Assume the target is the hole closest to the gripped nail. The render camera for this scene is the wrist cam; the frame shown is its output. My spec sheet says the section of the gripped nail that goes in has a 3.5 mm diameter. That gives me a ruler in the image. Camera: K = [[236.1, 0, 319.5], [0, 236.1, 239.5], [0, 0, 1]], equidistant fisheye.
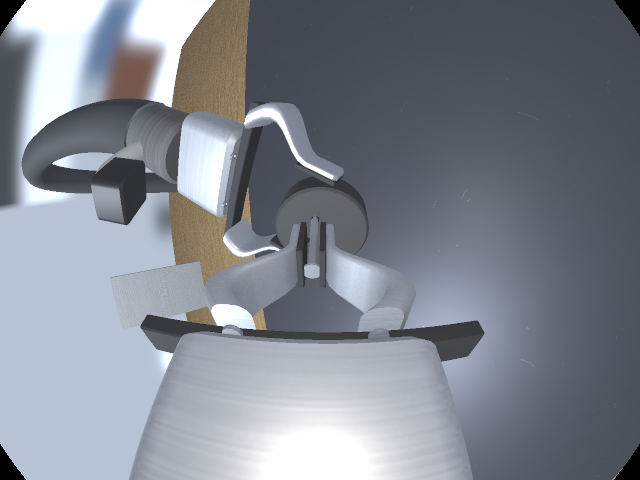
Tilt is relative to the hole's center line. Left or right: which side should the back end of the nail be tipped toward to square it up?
Left

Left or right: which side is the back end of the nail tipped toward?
Right

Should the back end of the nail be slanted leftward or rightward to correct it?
It should be slanted leftward.

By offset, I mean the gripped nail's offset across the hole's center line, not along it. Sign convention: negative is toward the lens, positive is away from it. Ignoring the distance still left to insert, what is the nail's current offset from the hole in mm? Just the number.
-2.5

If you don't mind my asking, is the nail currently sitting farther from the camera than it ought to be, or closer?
closer

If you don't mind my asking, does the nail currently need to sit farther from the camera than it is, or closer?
farther
